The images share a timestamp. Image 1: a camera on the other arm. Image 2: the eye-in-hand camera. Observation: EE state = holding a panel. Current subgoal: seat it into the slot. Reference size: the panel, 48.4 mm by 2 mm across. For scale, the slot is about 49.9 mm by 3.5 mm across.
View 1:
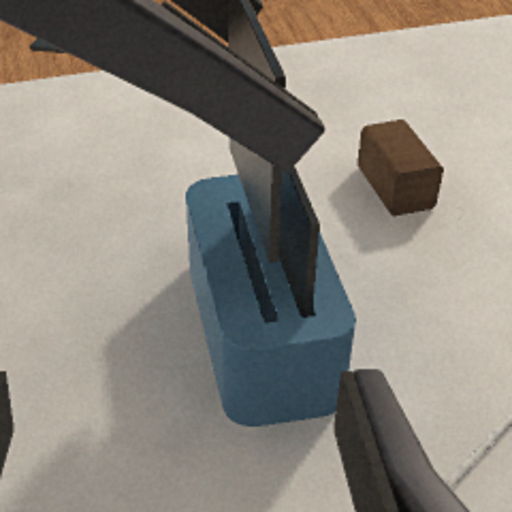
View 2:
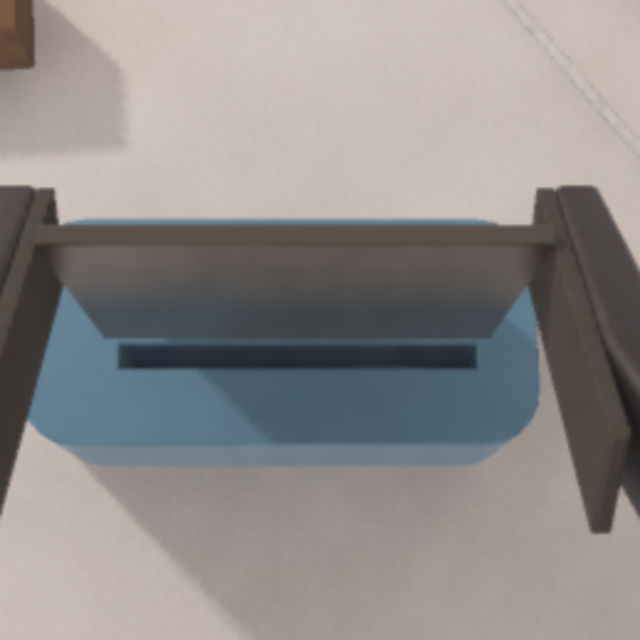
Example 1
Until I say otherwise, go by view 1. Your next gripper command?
It's lined up and straight, so slide it straight in.
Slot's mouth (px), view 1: (250, 257)
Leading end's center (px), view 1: (251, 201)
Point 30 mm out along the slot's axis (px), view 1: (252, 152)
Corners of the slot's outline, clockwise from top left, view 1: (226, 203), (239, 201), (279, 320), (264, 322)
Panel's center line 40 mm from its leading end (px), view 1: (253, 34)
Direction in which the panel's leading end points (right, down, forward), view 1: [0.06, 0.65, 0.76]
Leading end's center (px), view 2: (297, 330)
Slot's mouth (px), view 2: (297, 356)
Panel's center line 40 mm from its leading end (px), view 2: (295, 243)
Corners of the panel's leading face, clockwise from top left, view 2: (105, 323), (488, 323), (489, 338), (105, 338)
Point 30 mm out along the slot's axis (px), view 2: (296, 307)
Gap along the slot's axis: 17.0 mm
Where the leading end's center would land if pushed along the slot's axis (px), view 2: (297, 356)
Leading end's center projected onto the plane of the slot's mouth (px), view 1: (250, 257)
